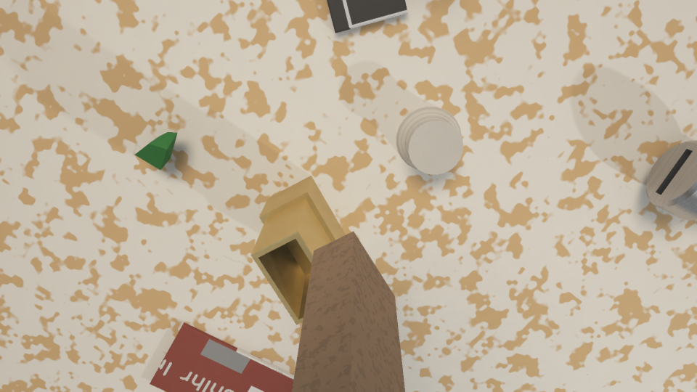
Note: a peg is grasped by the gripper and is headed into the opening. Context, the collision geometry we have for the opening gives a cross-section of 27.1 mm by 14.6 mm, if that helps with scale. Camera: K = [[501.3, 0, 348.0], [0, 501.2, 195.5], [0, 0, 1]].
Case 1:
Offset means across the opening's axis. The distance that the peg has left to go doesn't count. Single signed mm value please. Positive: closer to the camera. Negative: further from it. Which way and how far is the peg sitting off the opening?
12.7
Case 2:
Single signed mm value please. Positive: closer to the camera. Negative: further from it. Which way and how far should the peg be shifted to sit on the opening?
-12.7
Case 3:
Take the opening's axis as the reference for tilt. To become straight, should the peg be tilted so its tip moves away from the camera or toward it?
It should be tilted so its tip moves away from the camera.
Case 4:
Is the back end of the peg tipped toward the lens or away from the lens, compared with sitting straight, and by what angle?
Away from the lens, 7°
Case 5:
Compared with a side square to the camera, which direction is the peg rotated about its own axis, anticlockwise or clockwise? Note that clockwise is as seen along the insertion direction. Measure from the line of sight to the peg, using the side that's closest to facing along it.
Anticlockwise
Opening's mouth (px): (297, 280)
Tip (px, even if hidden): (355, 271)
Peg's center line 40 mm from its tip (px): (354, 367)
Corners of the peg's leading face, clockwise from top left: (319, 249), (352, 234), (389, 292), (357, 306)
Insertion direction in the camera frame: [-0.01, -0.31, 0.95]
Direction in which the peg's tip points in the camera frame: [0.02, -0.42, 0.91]
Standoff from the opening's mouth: 15.8 mm
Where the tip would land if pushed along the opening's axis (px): (354, 250)
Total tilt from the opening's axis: 7 degrees
